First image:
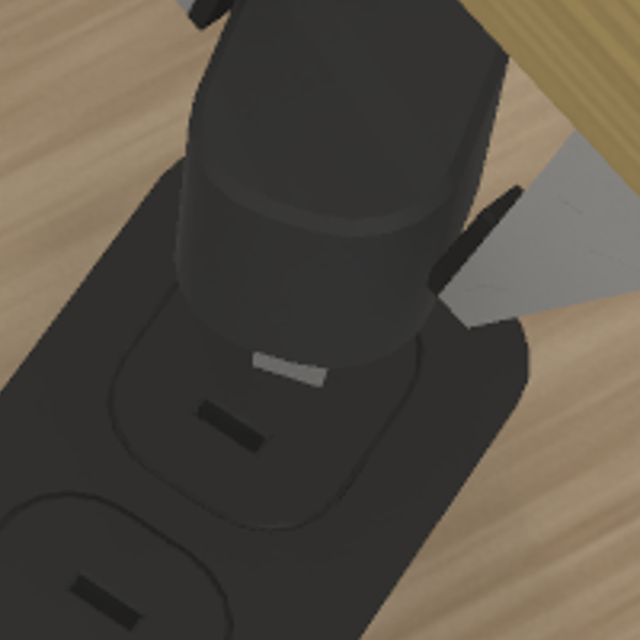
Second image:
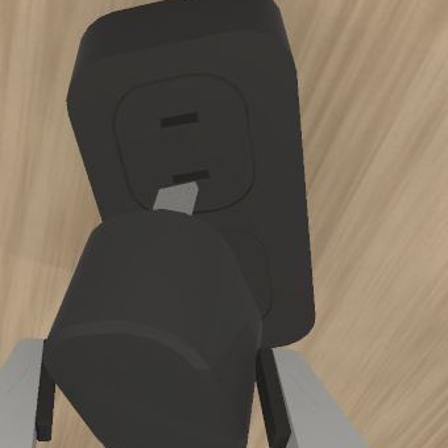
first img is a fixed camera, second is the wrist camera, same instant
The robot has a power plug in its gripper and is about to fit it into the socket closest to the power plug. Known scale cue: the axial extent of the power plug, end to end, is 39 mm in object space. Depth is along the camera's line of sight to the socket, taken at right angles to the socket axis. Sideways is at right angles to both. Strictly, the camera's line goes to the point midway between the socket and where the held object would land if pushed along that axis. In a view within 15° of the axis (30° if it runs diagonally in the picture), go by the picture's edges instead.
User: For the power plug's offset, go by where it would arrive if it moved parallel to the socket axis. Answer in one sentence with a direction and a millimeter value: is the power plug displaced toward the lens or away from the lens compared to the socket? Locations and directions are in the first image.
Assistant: It is displaced 2 mm toward the lens.
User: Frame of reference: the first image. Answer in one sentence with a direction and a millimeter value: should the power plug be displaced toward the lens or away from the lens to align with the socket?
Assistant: It should be displaced 2 mm away from the lens.
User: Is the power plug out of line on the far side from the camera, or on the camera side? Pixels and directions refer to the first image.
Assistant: On the camera side, 2 mm.
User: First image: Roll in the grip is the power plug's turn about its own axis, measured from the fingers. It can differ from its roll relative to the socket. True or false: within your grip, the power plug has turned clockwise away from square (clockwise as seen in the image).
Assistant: False
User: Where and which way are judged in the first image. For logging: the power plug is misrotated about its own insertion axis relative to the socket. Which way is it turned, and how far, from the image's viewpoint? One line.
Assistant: counterclockwise 12 degrees
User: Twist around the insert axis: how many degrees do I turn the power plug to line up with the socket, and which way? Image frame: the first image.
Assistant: 12°, clockwise
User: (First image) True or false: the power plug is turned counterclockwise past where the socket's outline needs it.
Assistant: True
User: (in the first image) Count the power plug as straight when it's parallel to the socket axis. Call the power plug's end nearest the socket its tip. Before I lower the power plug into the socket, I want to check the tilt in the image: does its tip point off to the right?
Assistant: Yes
